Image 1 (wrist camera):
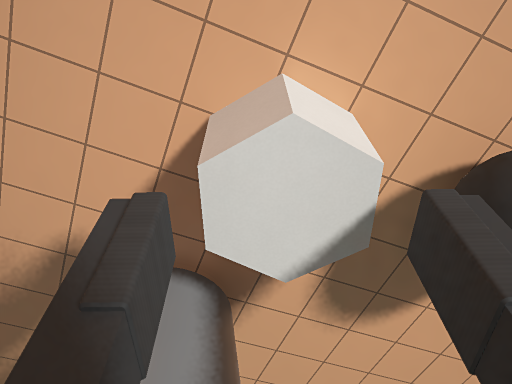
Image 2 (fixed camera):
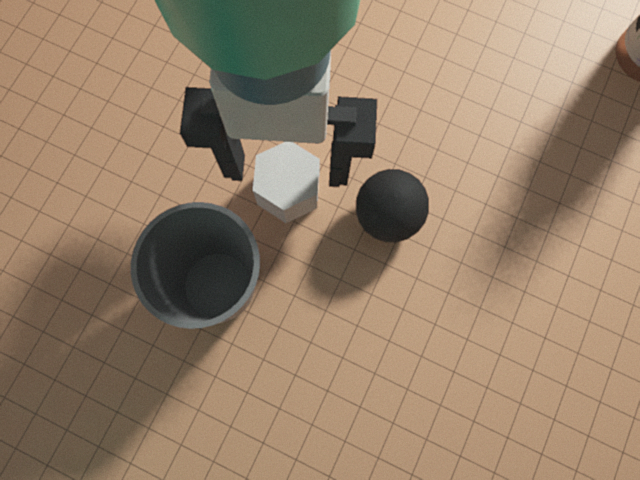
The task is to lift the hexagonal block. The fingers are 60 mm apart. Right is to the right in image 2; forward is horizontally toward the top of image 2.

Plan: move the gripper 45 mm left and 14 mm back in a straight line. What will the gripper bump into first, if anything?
Nothing
